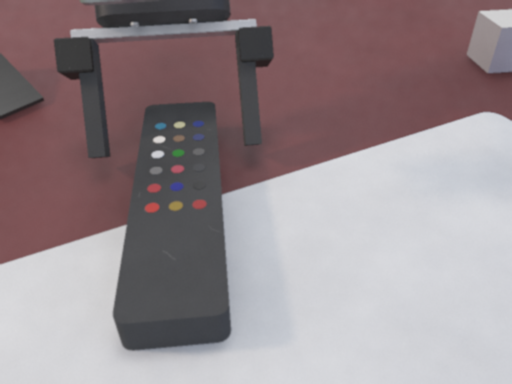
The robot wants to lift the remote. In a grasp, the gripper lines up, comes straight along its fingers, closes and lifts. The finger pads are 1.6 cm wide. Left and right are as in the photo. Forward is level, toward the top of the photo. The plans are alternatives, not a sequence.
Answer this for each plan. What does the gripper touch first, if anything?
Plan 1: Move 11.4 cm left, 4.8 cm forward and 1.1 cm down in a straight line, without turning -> The remote
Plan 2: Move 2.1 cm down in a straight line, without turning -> The table
